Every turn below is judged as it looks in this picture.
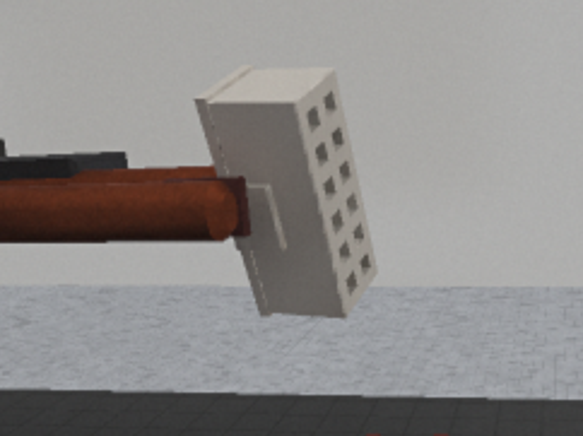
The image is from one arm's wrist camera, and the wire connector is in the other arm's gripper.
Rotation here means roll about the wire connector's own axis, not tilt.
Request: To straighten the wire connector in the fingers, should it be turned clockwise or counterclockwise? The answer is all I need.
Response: clockwise
